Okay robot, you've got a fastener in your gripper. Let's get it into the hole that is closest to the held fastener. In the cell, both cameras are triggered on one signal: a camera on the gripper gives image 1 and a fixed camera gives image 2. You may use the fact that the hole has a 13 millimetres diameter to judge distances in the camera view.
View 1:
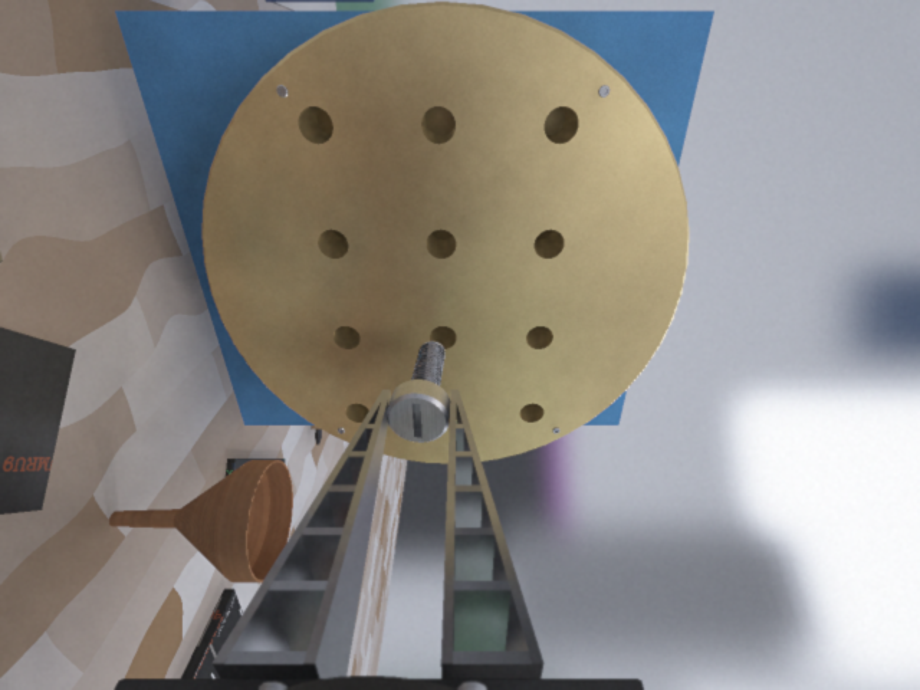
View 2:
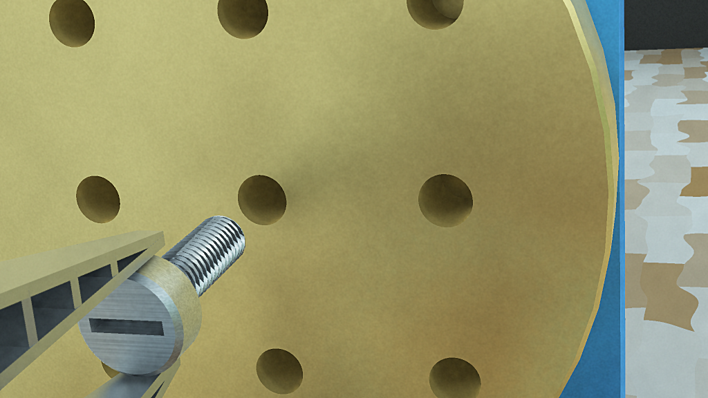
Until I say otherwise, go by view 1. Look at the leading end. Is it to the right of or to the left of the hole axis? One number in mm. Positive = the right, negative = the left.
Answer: -4.5
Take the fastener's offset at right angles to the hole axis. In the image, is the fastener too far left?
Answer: Yes
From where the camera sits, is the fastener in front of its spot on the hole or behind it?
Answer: in front
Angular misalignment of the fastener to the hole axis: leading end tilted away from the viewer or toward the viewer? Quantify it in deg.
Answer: 0°
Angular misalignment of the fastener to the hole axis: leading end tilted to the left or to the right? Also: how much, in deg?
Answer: 4° right
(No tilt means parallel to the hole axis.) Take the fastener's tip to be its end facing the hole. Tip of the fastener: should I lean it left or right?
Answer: Left.
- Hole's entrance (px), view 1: (443, 337)
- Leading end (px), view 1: (432, 352)
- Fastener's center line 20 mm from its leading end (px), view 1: (426, 378)
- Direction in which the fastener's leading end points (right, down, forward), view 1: [0.07, -0.52, 0.85]
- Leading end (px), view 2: (223, 237)
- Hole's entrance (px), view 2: (261, 200)
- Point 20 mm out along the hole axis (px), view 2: (229, 223)
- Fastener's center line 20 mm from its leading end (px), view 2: (186, 271)
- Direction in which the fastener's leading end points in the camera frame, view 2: [0.28, -0.33, 0.90]
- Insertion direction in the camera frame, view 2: [0.28, -0.27, 0.92]
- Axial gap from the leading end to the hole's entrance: 17.8 mm
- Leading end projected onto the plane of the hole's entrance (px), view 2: (252, 216)
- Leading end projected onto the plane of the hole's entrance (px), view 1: (434, 332)
